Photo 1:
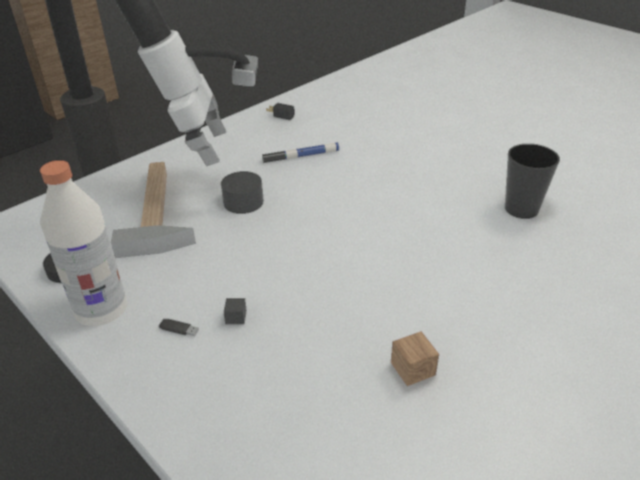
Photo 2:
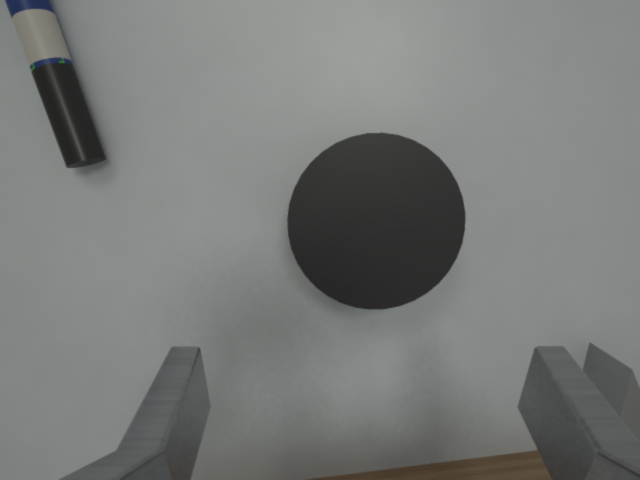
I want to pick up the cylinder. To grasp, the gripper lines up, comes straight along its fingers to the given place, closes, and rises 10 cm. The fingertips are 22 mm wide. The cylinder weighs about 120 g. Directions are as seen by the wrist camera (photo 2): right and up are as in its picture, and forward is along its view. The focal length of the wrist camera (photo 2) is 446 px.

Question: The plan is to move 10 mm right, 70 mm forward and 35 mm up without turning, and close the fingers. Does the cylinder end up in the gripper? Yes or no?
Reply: Yes

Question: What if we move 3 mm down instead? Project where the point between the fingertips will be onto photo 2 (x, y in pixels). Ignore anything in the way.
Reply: (365, 391)

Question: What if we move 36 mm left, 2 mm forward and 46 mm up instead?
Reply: (224, 198)

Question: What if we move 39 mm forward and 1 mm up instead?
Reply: (353, 342)

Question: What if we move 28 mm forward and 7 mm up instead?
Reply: (356, 329)

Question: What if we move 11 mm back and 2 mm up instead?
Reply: (370, 385)

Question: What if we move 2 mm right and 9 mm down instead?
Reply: (372, 413)
